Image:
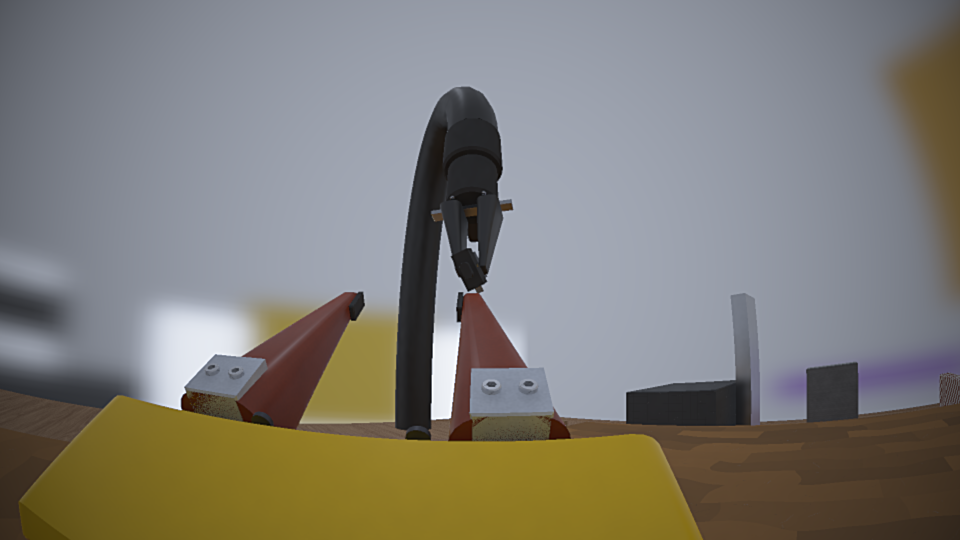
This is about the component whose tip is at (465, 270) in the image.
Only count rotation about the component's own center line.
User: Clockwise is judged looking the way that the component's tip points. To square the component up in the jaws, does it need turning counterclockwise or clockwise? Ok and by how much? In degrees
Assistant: 19° counterclockwise

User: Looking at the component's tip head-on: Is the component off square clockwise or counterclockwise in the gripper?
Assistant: counterclockwise

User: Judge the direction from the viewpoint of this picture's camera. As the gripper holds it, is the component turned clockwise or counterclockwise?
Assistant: counterclockwise
